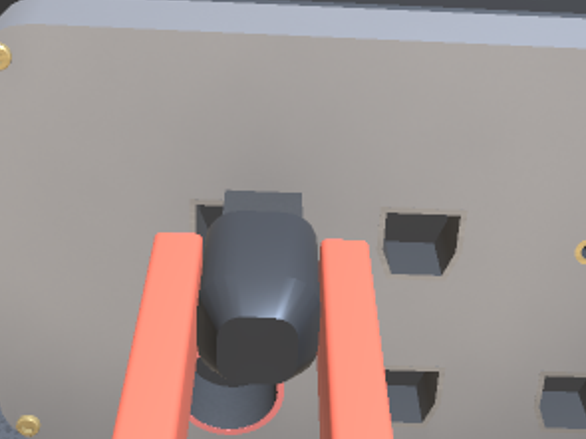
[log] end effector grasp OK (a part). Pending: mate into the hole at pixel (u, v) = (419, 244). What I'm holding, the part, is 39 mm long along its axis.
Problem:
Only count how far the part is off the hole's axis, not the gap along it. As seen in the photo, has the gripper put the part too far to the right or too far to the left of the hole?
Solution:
It has put it too far to the left.

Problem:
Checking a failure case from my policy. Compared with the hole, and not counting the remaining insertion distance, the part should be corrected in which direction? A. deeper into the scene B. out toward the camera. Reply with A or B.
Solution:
A
